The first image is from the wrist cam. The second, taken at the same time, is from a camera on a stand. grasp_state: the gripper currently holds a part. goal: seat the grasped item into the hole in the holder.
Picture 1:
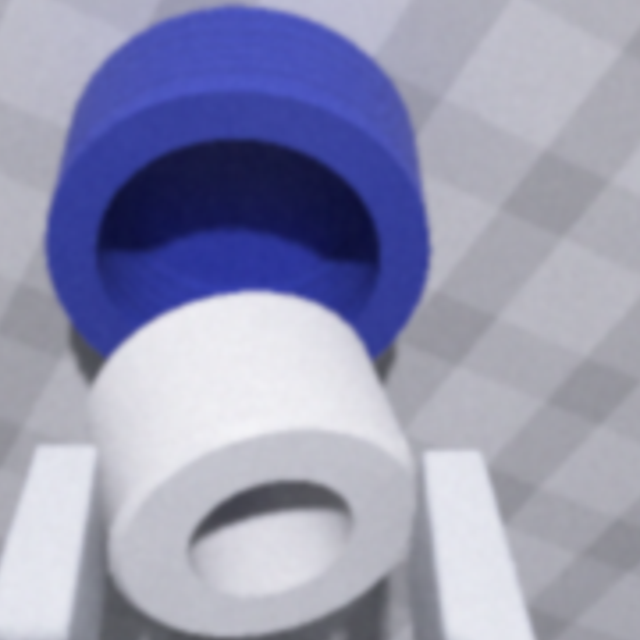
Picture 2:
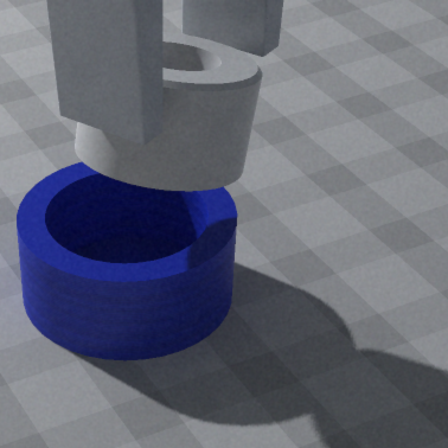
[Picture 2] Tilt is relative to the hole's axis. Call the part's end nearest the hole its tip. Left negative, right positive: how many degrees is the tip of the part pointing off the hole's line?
-8°
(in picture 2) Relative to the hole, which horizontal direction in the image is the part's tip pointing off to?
Left
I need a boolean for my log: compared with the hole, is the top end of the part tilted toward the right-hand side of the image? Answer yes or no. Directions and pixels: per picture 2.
yes
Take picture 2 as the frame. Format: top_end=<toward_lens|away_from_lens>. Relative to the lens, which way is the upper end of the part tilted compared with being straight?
top_end=away_from_lens
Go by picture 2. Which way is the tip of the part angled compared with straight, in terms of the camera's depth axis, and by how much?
Toward the camera, 11°
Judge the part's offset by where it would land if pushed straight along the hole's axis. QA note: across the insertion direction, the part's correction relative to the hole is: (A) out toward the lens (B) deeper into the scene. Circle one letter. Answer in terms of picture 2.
B
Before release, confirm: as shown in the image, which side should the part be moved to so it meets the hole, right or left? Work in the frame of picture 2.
Left
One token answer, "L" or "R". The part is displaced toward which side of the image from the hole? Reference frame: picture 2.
R
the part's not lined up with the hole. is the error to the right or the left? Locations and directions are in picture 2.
to the right
